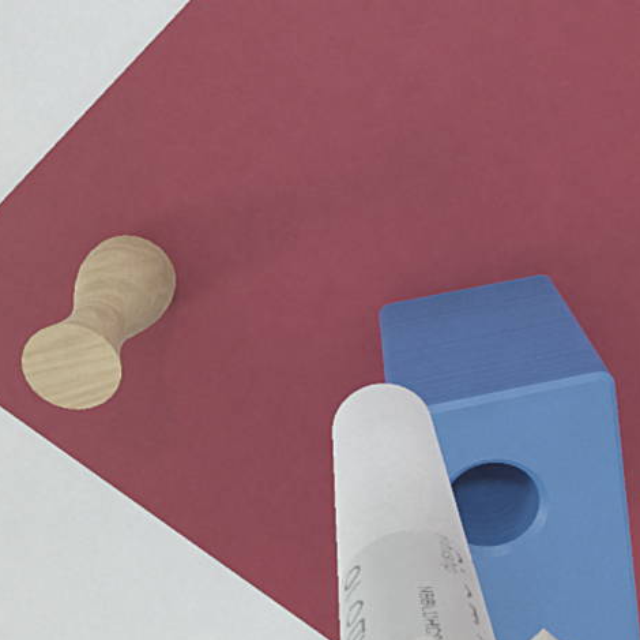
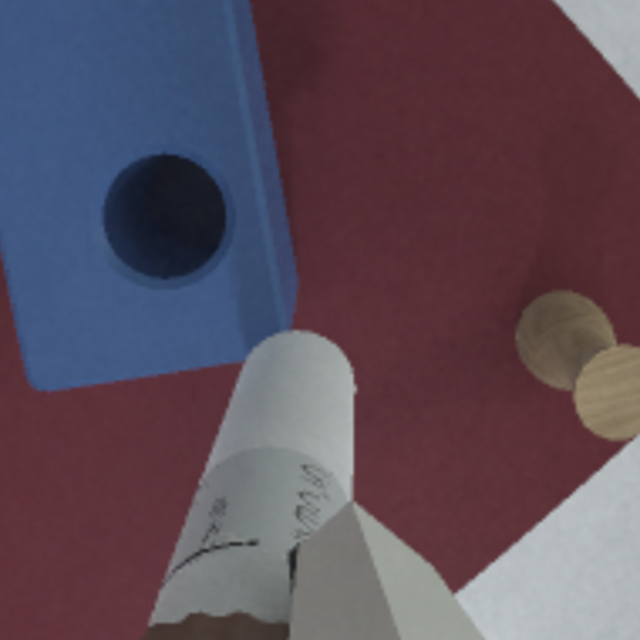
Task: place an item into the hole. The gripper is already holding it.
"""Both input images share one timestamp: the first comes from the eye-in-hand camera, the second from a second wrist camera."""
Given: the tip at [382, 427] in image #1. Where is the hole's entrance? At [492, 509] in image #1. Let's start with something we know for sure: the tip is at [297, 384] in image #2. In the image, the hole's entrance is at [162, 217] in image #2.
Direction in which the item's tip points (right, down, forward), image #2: [0.04, -0.16, 0.99]
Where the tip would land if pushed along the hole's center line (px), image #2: [298, 370]
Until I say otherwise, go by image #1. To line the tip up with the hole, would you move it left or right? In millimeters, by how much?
Right, 20.1 mm
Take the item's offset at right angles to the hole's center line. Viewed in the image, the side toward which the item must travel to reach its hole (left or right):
Right
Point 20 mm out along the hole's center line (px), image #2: [145, 228]
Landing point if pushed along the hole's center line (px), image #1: [380, 404]
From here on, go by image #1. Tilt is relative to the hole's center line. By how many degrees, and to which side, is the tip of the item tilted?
2° to the left
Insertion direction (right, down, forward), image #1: [-0.16, -0.44, 0.89]
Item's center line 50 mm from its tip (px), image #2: [276, 493]
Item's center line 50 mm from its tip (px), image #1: [403, 556]
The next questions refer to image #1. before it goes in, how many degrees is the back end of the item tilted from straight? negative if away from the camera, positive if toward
+3°
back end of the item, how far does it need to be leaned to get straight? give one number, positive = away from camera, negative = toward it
+3°
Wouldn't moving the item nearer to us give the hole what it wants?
No
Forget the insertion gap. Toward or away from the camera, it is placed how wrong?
Too much toward the camera
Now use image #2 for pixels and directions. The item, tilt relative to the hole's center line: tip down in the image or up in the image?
Up
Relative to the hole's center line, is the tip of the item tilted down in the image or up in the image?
Up
